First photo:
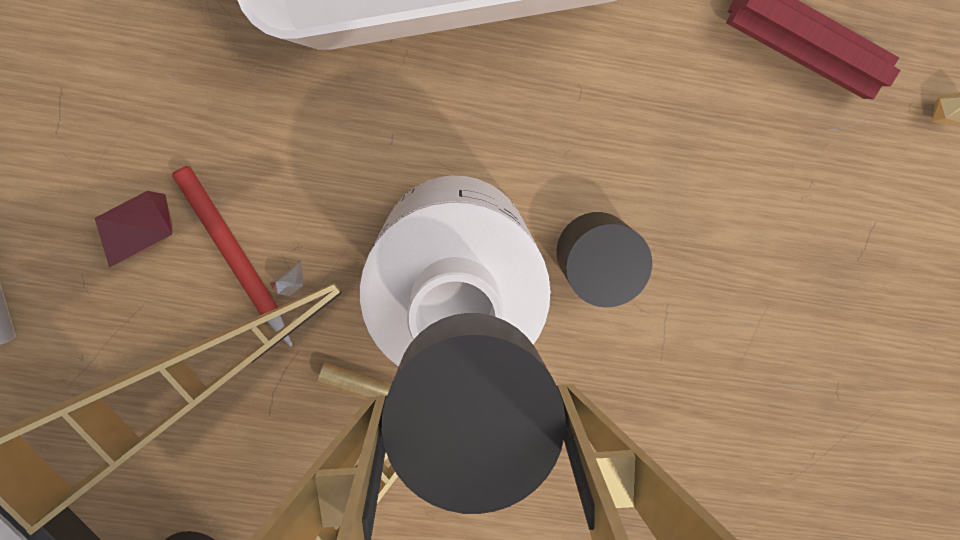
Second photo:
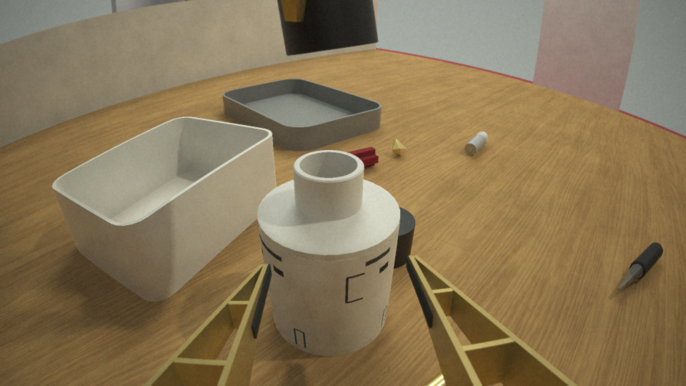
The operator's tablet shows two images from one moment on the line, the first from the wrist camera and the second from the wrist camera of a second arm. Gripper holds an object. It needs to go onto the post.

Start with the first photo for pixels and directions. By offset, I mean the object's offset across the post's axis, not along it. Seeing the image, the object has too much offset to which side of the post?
The right
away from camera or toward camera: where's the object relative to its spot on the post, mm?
toward camera, 1 mm
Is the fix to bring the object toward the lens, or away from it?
Away from the lens, 1 mm.
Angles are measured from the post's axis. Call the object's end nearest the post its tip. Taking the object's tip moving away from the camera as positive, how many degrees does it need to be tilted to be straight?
-10.7°
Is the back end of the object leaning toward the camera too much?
Yes
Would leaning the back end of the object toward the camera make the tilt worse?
Yes
